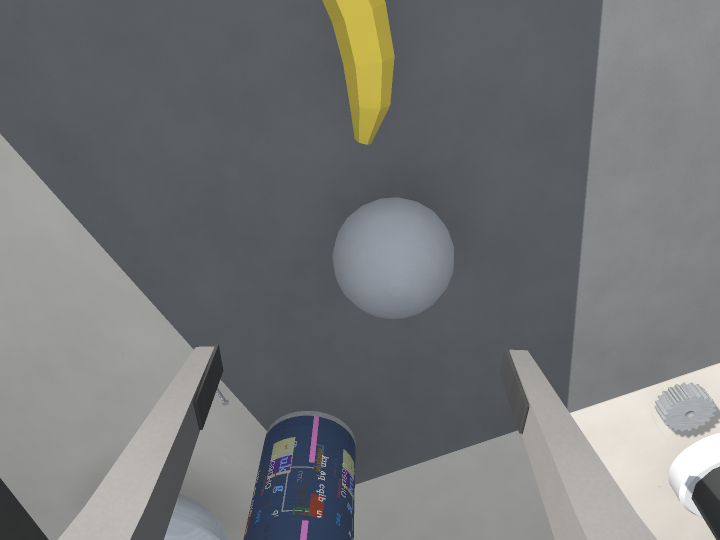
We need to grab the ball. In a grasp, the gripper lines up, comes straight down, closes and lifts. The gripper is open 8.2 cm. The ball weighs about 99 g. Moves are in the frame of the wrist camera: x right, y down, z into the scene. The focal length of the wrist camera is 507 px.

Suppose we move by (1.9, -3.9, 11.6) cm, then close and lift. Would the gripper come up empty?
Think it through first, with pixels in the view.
Open fingertips: (317, 244) and (475, 245)
Their height above the table: 5.0 cm
Way in: clear.
The fingers overlap it by 1.6 cm from their tips.
They meet a corner or a slope.
That's too steep for friction to hold.
Answer: Yes.
